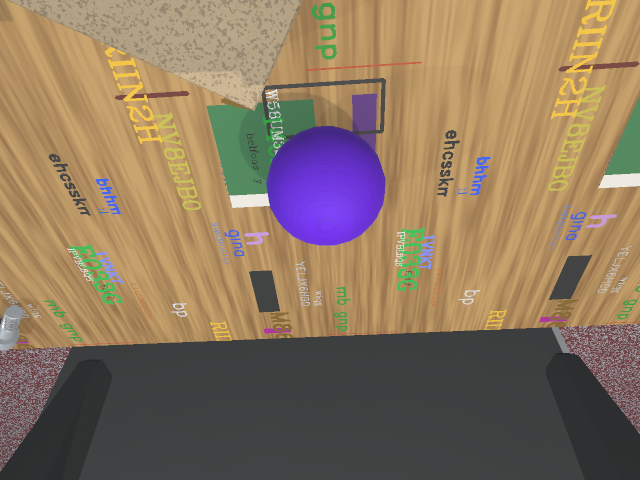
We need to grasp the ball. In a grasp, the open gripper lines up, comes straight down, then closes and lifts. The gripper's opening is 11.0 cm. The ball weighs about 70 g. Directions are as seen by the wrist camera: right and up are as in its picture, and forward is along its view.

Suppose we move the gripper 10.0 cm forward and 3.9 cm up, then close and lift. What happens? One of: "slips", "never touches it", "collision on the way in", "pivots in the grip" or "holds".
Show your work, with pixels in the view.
Open fingertips: (208, 224) and (441, 220)
Their height above the table: 5.8 cm
Way in: clear.
The fingers overlap it by 0.3 cm from their tips.
They meet a corner or a slope.
That's too steep for friction to hold.
Answer: slips

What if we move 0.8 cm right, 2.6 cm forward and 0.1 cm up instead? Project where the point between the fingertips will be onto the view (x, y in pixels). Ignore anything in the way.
(353, 336)

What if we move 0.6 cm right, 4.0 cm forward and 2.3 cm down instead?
(343, 401)
